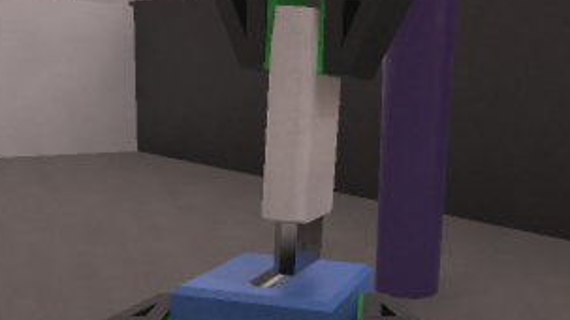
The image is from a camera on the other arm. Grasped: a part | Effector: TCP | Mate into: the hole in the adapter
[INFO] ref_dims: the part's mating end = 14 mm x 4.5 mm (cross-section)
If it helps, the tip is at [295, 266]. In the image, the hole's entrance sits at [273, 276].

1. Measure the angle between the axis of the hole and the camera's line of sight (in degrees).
74.8 degrees
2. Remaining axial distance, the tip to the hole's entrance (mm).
2 mm
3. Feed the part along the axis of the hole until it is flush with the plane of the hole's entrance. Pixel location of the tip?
[295, 279]
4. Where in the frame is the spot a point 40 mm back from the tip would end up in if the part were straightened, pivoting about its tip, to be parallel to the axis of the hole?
[302, 29]
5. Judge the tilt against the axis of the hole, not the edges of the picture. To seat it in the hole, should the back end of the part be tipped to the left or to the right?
left
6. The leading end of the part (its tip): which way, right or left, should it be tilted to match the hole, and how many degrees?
Right, 1.9°
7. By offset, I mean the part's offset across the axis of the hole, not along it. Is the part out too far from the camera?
No
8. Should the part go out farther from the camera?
Yes
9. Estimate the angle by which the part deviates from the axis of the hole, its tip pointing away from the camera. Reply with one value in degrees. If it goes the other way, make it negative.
0.0
